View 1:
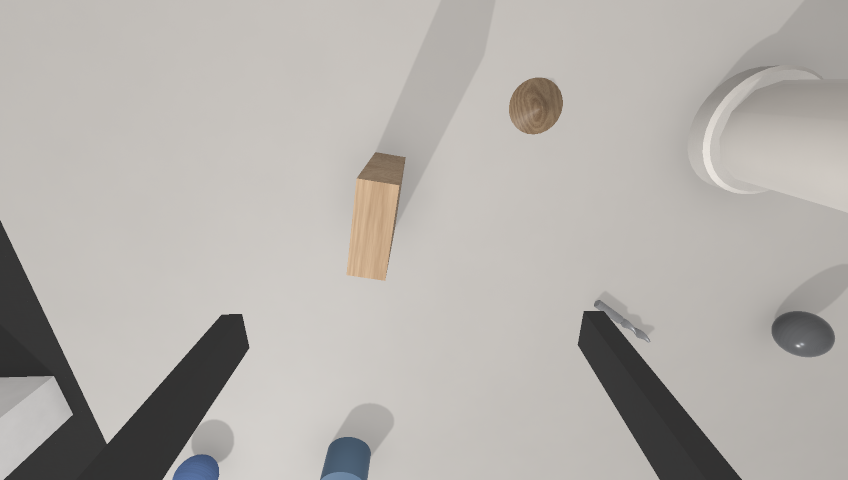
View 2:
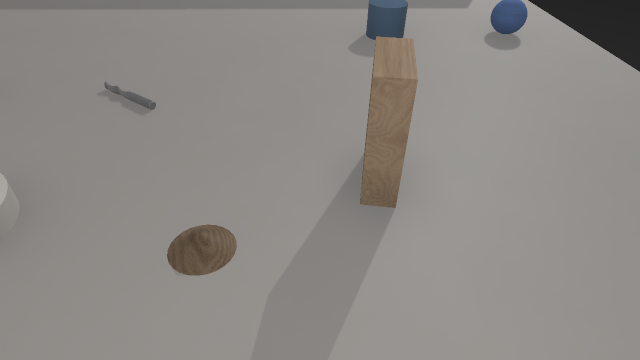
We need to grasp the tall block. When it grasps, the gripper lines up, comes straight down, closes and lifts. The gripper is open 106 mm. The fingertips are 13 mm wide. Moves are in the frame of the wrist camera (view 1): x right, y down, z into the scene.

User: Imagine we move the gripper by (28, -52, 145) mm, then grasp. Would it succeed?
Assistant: No.

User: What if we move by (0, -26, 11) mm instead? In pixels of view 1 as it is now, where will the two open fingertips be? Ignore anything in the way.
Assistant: (261, 248) and (567, 245)

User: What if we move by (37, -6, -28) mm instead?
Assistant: (344, 335) and (779, 331)

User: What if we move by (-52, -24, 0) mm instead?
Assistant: (83, 255) and (417, 253)

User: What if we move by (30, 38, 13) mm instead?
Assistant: (349, 430) and (649, 427)

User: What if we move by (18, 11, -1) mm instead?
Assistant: (303, 366) and (638, 363)

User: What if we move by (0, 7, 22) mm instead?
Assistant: (274, 334) and (555, 332)

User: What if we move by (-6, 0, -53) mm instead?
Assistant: (71, 403) and (673, 397)
